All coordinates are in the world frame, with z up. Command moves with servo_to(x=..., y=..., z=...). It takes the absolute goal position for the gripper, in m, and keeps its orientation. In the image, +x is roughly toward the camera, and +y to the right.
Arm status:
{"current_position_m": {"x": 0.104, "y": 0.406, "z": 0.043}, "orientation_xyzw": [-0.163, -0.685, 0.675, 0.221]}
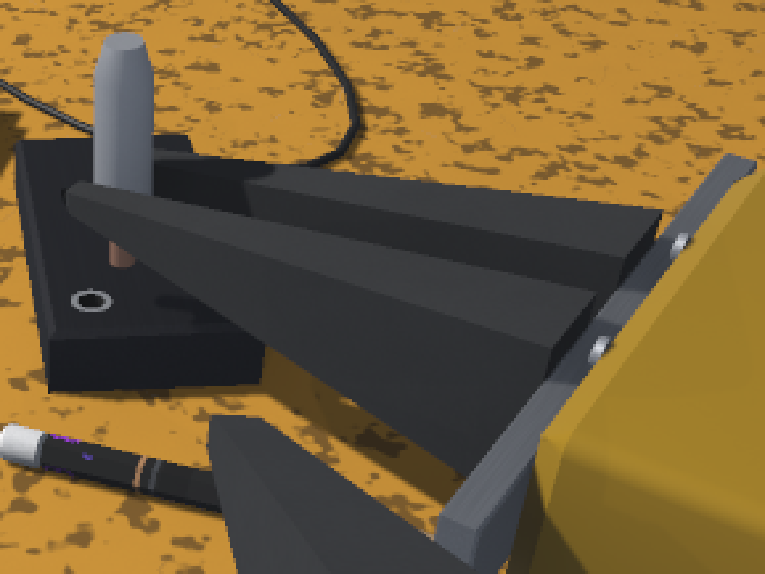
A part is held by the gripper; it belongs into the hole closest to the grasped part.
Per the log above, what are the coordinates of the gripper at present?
{"x": 0.104, "y": 0.406, "z": 0.043}
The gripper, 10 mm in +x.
servo_to(x=0.114, y=0.406, z=0.043)
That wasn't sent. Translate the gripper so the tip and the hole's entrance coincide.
servo_to(x=0.106, y=0.400, z=0.035)
